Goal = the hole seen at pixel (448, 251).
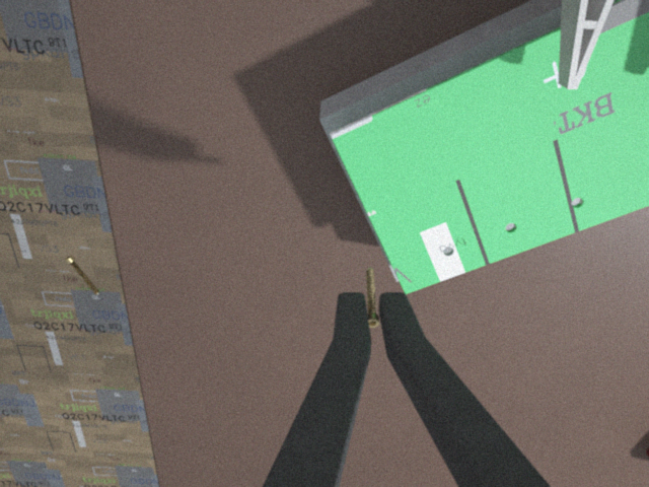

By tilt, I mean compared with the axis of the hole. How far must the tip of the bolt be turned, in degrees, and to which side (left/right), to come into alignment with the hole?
4 degrees, left
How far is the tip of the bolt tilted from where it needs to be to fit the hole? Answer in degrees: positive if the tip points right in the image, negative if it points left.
+4°
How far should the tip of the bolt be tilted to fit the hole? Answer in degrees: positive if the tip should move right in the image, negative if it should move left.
-4°
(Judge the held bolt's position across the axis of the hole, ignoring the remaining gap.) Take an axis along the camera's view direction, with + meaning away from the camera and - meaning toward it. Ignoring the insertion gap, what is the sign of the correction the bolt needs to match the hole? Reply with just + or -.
+
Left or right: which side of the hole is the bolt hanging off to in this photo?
left
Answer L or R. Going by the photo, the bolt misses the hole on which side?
L
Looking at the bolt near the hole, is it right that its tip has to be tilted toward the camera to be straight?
No
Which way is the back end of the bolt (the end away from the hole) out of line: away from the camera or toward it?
Away from the camera
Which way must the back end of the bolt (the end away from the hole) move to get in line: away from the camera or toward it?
Toward it
